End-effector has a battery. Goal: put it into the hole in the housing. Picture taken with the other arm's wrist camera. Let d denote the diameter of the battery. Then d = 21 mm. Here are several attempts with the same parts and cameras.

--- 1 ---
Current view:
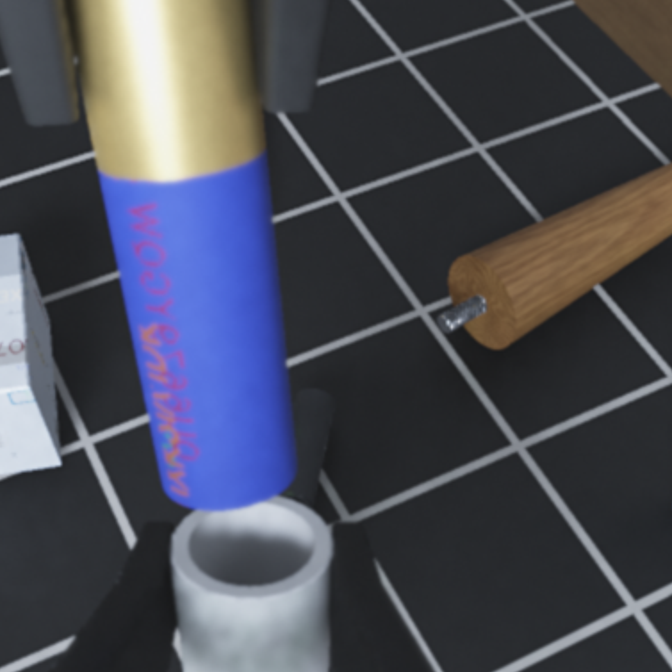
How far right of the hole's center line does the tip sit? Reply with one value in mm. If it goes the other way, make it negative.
-3.0

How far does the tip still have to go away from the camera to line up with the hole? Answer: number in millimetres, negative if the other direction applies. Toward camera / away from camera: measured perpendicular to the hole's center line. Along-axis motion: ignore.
4.7

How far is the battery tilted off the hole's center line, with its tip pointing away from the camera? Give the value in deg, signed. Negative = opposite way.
-4

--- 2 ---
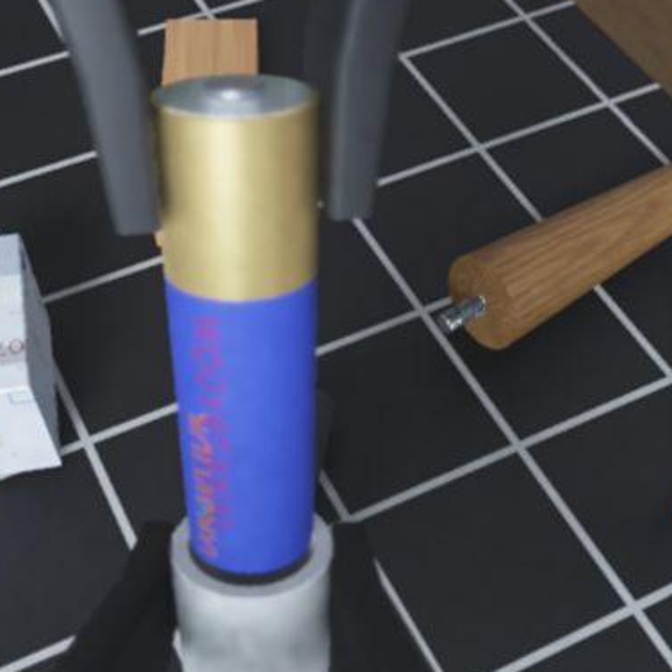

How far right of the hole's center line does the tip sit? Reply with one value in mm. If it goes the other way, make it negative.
0.0

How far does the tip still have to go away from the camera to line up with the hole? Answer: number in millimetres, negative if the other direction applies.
0.4

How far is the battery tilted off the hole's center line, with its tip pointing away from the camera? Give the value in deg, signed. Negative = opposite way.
0

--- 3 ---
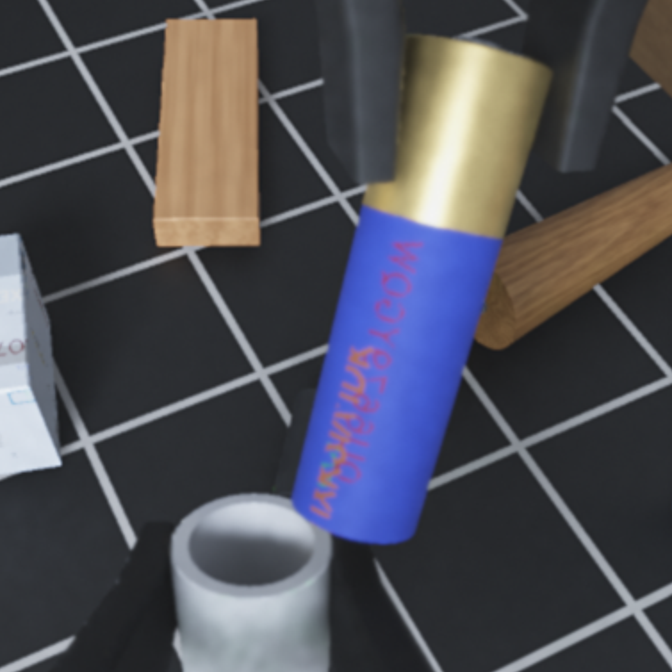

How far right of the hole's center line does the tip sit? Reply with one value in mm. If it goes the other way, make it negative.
17.0

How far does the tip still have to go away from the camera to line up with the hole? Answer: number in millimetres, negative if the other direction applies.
2.0

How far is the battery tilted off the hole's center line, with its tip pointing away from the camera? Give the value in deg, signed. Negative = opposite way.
-17

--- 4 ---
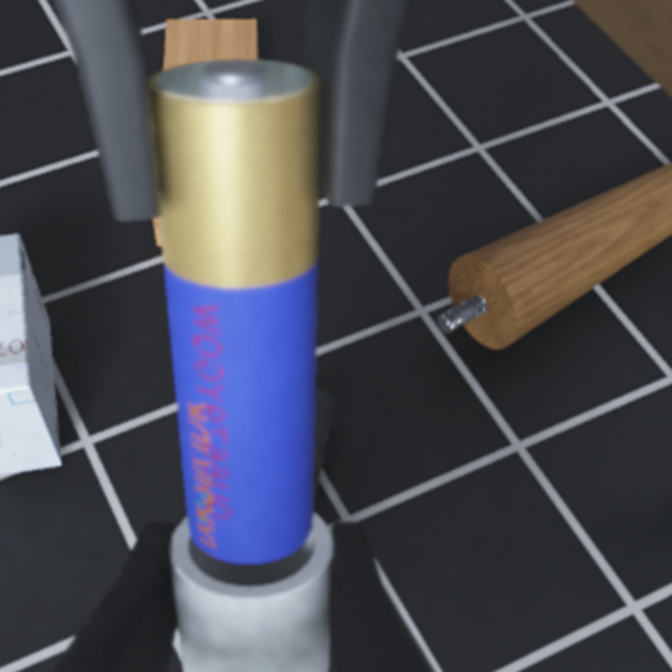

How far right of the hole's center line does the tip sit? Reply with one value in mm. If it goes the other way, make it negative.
0.0

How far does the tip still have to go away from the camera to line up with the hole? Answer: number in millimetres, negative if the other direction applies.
0.0

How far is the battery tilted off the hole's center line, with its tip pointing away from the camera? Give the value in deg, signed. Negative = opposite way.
0

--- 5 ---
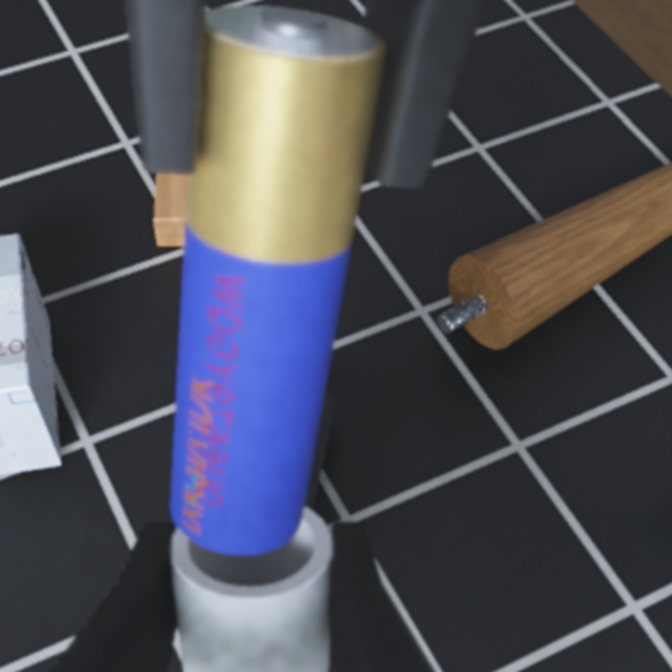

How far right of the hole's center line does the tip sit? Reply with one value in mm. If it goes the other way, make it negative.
-2.2

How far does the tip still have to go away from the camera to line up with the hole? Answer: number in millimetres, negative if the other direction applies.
5.7

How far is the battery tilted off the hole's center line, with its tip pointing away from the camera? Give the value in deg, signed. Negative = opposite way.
2

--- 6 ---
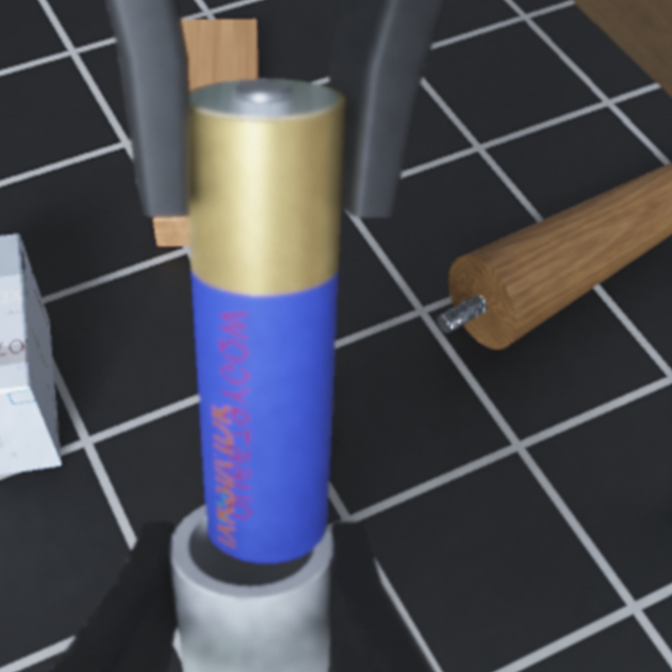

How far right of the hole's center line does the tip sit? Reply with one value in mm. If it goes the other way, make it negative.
2.8

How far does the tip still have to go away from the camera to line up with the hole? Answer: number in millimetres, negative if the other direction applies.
-3.6

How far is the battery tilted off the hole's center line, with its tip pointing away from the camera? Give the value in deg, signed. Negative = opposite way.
-1

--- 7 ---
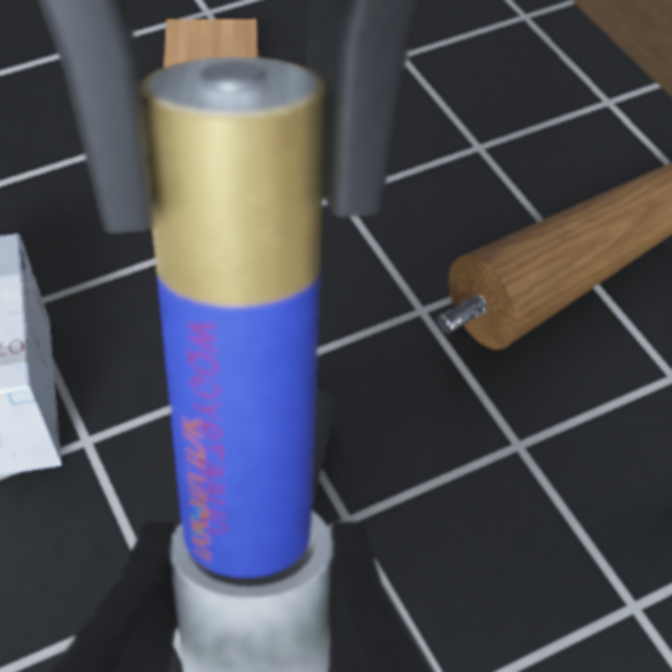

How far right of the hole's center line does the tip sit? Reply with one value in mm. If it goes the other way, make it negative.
-0.7

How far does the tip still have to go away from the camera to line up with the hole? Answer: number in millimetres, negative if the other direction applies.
4.2

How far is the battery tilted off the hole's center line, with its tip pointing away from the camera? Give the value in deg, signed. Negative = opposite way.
3
